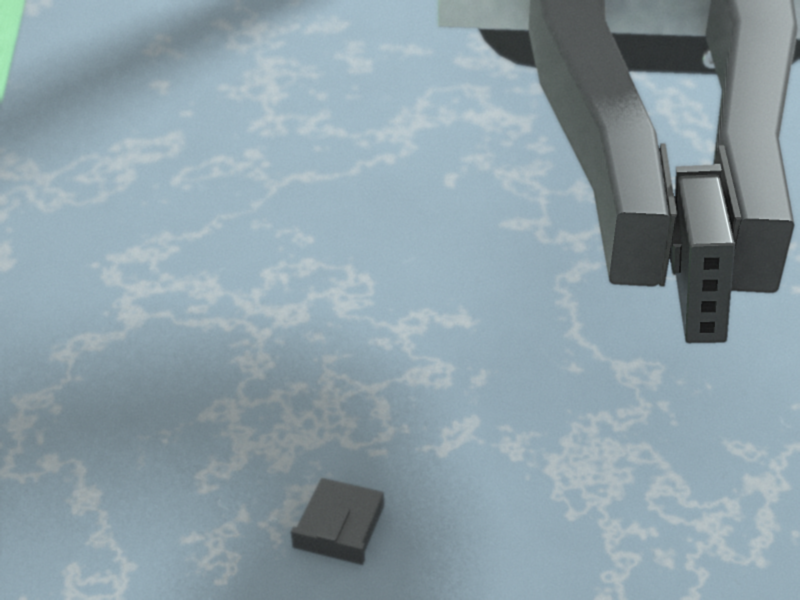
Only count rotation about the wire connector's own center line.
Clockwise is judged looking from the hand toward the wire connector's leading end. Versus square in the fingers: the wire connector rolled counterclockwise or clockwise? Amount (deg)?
6° clockwise
